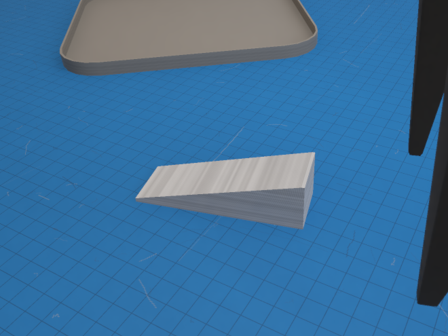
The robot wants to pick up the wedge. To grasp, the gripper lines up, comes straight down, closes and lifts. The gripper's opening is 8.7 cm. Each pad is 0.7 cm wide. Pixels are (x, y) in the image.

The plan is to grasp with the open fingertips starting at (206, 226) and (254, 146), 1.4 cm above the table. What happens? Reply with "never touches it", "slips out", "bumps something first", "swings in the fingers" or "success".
success
